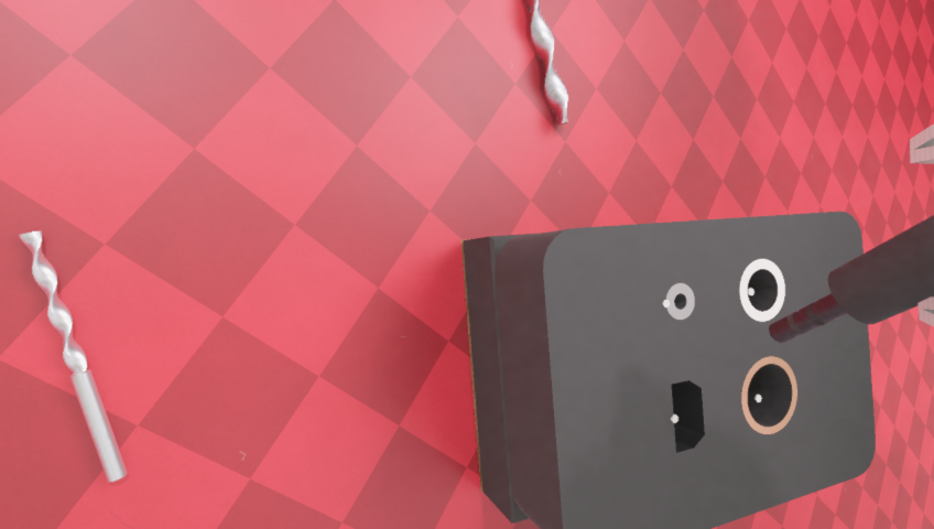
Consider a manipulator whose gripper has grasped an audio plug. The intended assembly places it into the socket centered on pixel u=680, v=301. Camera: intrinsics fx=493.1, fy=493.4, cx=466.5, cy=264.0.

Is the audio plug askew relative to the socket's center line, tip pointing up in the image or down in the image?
Down
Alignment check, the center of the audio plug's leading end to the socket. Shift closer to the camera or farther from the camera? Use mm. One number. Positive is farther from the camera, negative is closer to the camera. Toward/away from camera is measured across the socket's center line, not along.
21
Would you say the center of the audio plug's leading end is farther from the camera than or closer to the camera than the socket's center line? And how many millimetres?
21 mm closer
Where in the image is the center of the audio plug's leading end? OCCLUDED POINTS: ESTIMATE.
(775, 334)
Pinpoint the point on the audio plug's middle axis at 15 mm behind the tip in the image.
(861, 292)
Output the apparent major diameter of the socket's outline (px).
16
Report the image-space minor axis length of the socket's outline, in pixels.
13
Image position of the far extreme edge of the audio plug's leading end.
(780, 334)
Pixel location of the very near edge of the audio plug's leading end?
(769, 334)
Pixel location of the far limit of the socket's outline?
(686, 302)
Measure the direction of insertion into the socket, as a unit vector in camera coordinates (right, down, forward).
[-0.35, 0.01, 0.94]
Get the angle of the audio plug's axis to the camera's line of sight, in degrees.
55
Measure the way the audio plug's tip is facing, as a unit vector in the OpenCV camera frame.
[-0.30, 0.51, 0.81]
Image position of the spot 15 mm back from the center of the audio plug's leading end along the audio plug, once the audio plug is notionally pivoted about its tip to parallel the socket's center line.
(877, 347)
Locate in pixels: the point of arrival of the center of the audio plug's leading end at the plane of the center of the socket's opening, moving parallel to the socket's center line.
(612, 313)
